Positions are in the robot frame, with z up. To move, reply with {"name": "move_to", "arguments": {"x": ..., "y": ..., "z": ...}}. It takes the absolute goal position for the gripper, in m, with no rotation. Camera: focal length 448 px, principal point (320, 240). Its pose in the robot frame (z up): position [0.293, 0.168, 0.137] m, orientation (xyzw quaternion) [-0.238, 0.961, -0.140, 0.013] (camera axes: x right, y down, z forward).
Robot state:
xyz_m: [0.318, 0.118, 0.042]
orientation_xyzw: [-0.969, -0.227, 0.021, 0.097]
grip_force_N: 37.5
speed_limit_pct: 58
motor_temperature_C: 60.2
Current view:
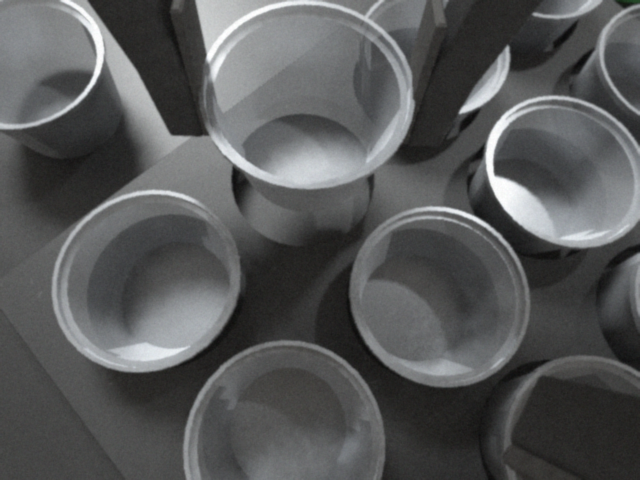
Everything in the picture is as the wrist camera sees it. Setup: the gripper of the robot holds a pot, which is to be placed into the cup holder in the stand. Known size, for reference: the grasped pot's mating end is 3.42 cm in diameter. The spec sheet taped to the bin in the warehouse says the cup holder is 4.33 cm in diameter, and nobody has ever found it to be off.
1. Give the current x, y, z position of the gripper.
[0.318, 0.118, 0.042]

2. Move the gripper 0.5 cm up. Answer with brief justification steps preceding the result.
Now at [0.318, 0.118, 0.042]
Move by [0.000, 0.000, 0.005]
x: 0.318 + 0.000 = 0.318
y: 0.118 + 0.000 = 0.118
z: 0.042 + 0.005 = 0.047
Final answer: {"name": "move_to", "arguments": {"x": 0.318, "y": 0.118, "z": 0.047}}
